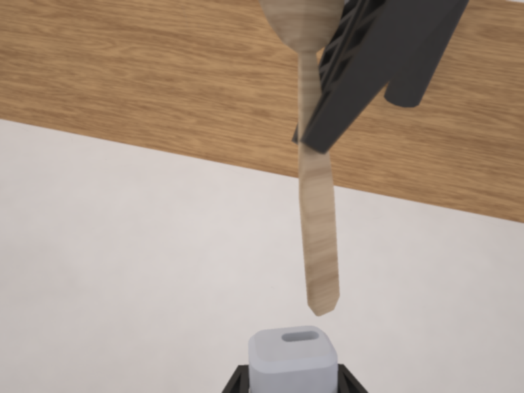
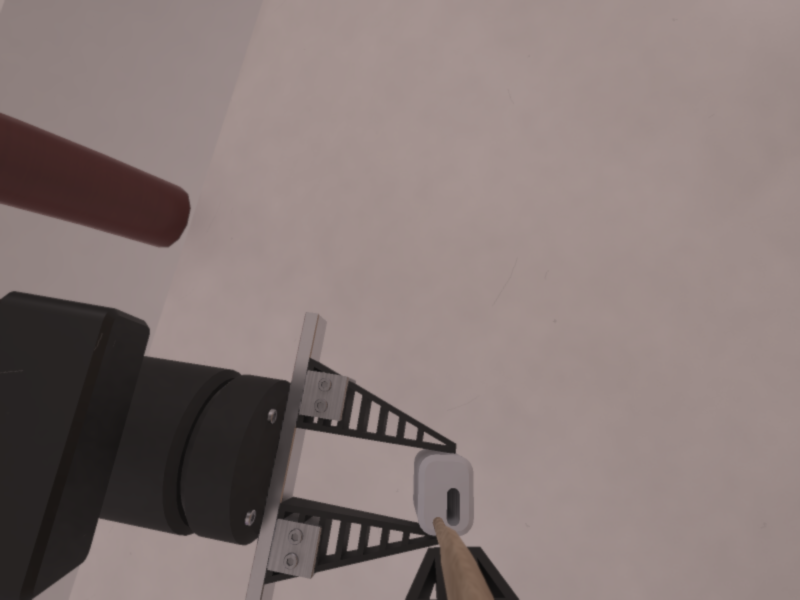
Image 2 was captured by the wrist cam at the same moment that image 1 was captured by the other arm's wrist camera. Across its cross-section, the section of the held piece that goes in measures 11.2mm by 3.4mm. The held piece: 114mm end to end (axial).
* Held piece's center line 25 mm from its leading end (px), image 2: (447, 548)
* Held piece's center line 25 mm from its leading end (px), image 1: (319, 233)

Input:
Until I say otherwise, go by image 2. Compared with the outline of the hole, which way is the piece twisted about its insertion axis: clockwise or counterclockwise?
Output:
It's twisted counterclockwise.

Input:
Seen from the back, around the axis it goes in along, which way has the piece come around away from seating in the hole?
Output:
Counterclockwise

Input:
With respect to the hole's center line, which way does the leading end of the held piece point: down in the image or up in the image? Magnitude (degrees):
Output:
Down, 5.0°
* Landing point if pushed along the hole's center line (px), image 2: (438, 526)
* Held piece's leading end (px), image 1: (324, 311)
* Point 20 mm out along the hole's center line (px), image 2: (462, 519)
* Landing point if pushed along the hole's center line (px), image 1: (324, 344)

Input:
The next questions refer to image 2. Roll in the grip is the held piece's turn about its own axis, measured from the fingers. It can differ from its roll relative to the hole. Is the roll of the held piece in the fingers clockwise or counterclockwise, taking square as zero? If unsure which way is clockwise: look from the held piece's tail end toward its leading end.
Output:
Counterclockwise
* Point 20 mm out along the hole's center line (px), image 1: (299, 277)
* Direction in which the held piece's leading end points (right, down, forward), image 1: [0.11, 0.97, 0.22]
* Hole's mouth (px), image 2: (453, 506)
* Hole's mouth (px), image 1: (300, 336)
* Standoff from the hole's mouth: 11.0 mm

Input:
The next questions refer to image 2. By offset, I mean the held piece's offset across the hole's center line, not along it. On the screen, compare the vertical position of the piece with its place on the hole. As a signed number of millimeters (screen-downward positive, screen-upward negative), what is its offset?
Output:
+6.1 mm

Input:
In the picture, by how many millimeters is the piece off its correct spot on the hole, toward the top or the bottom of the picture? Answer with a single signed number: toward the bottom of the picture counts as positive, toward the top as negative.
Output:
+6.1 mm

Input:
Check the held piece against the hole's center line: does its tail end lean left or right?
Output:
Left

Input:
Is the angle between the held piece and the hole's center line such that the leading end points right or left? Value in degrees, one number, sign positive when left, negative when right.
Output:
-2.7
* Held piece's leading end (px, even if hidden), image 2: (441, 534)

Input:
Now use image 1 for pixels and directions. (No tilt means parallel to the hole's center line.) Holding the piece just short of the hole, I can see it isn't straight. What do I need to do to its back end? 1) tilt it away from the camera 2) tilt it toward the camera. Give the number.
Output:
1
